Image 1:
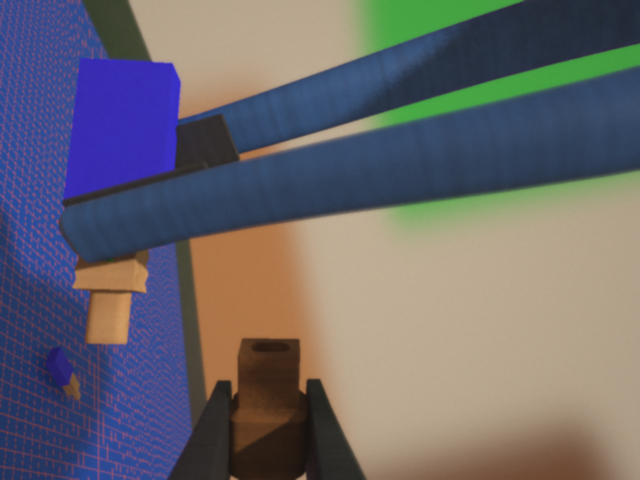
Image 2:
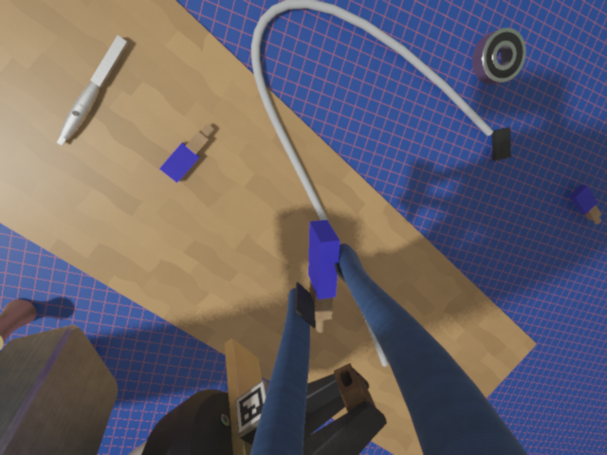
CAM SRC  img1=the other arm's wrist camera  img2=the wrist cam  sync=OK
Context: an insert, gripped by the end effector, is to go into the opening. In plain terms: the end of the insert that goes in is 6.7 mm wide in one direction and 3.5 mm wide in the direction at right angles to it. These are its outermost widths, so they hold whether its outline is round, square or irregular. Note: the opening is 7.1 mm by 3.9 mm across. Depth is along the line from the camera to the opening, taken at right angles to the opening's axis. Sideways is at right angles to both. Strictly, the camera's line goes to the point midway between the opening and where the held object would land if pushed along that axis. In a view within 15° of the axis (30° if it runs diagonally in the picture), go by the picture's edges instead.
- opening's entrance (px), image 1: (270, 347)
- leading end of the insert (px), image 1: (105, 343)
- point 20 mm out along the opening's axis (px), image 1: (271, 235)
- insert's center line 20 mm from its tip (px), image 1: (117, 225)
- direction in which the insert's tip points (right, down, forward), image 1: [-0.03, 0.98, -0.18]
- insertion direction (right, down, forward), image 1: [-0.03, 0.98, 0.22]
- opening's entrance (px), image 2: (346, 378)
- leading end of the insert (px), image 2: (319, 327)
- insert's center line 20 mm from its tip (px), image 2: (321, 291)
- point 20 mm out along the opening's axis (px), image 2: (328, 346)
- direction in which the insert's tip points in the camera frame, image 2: [-0.01, 0.87, 0.49]
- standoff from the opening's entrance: 1.6 mm
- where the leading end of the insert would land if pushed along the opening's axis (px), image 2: (320, 329)
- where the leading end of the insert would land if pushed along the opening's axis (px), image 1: (106, 352)
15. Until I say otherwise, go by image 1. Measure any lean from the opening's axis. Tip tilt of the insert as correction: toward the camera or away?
As correction, the tip should be tilted 22° away from the camera.
